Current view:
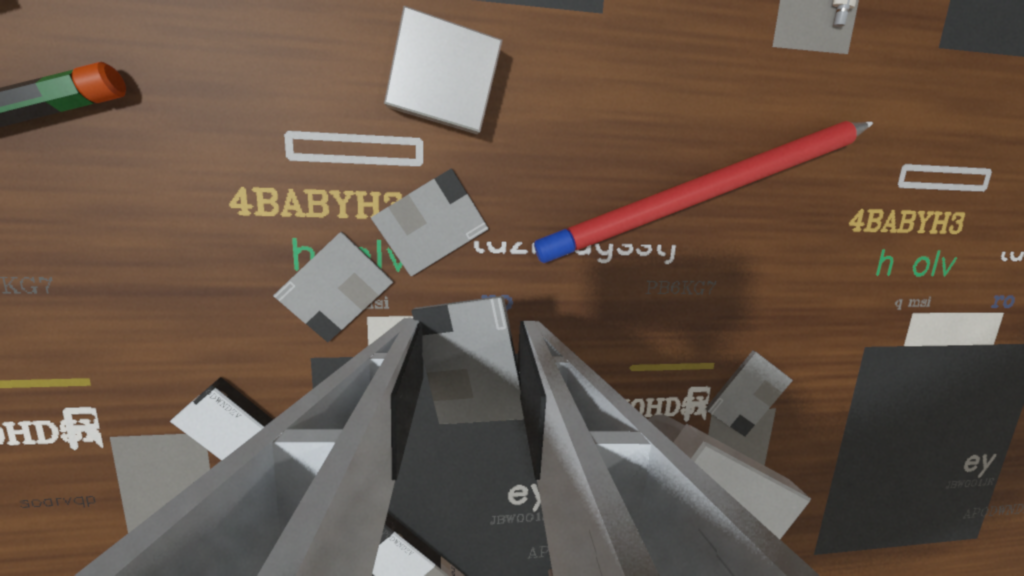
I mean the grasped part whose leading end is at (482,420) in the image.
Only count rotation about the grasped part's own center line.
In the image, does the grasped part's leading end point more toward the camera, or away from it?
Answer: Away

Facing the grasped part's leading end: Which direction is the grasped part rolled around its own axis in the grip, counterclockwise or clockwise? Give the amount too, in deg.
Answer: Counterclockwise, 18.1 degrees

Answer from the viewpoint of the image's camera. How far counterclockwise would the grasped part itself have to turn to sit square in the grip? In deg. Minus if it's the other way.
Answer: 18.1
